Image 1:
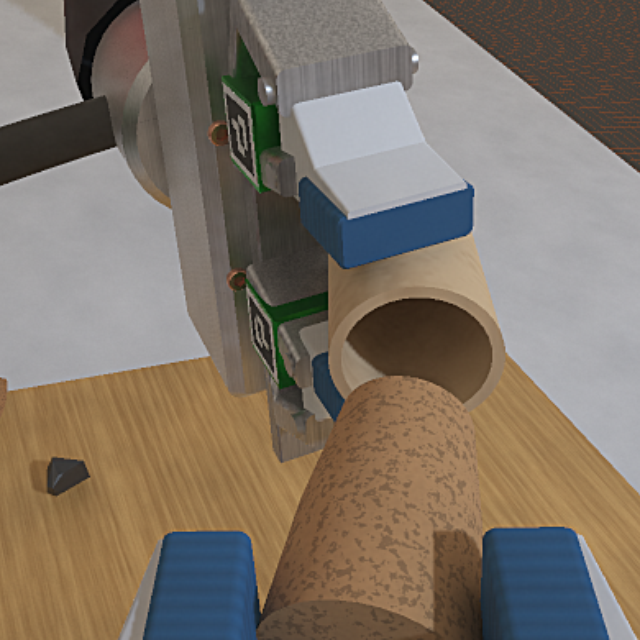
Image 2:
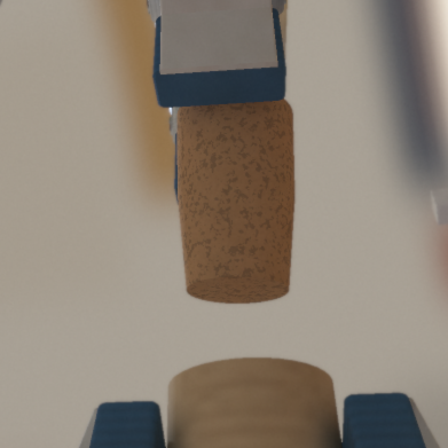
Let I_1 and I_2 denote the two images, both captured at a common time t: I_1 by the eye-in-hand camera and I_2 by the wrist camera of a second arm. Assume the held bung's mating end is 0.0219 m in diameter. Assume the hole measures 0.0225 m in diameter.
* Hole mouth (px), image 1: (416, 360)
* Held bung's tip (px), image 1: (406, 427)
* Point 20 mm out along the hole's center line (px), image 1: (430, 456)
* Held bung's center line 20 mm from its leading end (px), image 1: (384, 552)
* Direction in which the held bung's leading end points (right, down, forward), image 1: [0.26, -0.50, 0.83]
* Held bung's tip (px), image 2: (237, 291)
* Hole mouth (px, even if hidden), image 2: (250, 388)
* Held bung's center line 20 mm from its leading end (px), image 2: (235, 186)
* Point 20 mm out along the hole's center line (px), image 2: (243, 276)
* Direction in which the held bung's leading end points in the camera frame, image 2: [-0.01, 0.89, -0.46]
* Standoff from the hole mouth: 16 mm
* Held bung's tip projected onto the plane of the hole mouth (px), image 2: (242, 382)
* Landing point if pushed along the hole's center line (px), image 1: (398, 354)
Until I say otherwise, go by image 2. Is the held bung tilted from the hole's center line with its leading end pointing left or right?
Left
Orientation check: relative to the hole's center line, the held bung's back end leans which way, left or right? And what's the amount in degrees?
2° right
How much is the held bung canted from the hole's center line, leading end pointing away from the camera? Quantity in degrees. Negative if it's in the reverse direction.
12
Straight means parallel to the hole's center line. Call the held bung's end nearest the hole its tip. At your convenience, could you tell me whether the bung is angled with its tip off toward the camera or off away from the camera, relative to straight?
Away
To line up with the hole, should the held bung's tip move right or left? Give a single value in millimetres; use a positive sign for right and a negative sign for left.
1
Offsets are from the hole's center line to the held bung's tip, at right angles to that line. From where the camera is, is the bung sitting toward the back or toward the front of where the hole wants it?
front
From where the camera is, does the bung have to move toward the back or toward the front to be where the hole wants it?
back
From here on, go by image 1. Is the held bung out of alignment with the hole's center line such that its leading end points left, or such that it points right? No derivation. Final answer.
Right
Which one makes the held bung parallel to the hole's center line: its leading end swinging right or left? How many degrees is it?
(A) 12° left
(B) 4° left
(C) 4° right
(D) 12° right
A
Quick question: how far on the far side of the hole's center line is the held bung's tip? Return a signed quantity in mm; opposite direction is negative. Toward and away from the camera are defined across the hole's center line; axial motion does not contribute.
-1
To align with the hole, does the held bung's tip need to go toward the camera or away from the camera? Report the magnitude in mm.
1 mm away
